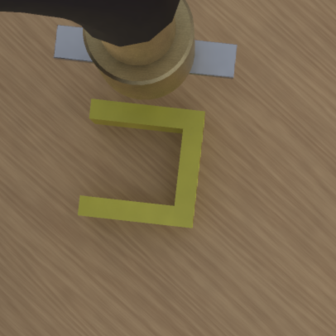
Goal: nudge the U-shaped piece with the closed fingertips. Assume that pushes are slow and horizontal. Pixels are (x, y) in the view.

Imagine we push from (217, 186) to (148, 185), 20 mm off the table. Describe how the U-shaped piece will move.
It slides, and turns clockwise by about 20° (seen from above).
